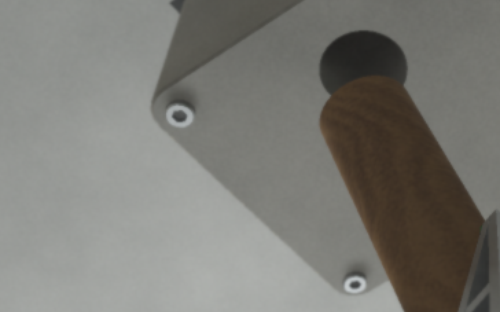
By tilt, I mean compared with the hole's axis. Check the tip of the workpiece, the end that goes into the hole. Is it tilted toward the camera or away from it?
Toward the camera
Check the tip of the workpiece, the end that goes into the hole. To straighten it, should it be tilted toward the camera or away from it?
Away from it
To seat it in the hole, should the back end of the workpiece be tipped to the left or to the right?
left
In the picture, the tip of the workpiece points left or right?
left
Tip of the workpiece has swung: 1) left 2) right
1
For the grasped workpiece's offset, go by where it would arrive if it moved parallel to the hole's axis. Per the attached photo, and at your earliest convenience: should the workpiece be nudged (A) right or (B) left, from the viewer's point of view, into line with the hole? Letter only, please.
A
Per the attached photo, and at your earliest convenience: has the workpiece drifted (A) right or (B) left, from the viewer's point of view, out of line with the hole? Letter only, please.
B
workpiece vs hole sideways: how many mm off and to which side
0.9 mm, left
